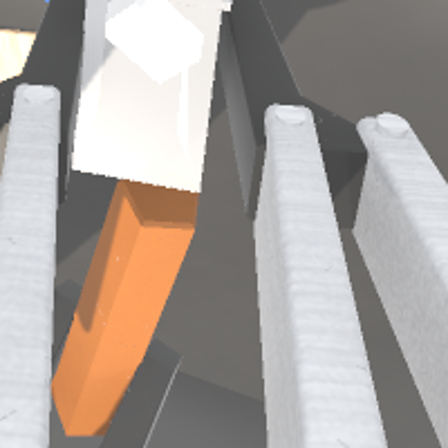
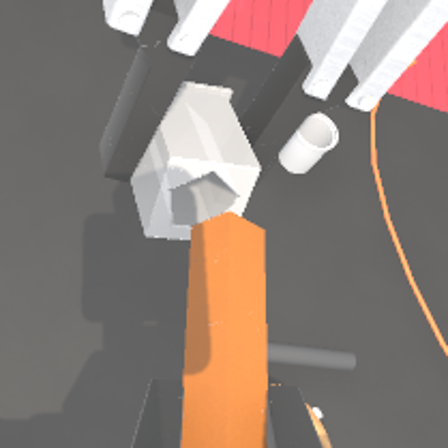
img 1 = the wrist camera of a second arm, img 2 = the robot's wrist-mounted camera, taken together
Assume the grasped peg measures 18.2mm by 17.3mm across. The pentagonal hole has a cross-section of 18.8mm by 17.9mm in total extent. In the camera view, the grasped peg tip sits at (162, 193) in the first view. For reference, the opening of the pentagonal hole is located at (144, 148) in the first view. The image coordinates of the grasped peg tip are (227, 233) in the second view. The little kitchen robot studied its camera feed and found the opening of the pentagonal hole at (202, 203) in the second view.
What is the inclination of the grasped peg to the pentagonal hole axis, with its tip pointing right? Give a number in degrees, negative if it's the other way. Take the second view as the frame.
17
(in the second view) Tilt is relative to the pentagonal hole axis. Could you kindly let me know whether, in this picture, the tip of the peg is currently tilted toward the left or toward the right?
The tip is tilted toward the right.
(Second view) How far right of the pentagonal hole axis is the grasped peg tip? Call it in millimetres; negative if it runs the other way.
3
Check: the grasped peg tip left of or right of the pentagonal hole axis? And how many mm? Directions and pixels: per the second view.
right, 3 mm
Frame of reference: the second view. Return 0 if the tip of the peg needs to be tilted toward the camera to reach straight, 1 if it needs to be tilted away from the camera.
1
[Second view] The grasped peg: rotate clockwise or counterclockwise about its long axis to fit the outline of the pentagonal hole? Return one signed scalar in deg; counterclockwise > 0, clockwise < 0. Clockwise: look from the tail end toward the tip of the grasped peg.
-16
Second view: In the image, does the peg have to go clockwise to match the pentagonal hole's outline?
Yes.
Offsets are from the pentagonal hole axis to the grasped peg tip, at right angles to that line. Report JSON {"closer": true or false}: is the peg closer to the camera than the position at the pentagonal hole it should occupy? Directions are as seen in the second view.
{"closer": false}
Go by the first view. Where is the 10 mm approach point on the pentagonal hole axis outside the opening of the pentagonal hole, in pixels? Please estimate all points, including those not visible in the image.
(139, 192)
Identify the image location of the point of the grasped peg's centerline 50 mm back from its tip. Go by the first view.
(108, 341)
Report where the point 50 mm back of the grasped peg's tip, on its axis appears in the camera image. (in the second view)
(224, 413)
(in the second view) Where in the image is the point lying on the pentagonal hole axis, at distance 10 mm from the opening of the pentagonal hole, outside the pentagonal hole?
(211, 228)
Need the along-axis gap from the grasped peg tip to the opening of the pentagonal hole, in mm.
10 mm
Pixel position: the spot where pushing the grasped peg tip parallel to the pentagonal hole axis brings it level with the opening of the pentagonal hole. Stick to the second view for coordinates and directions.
(217, 208)
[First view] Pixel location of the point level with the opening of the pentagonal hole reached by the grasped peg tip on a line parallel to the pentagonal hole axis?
(167, 149)
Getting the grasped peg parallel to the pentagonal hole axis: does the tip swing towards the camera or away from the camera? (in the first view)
away
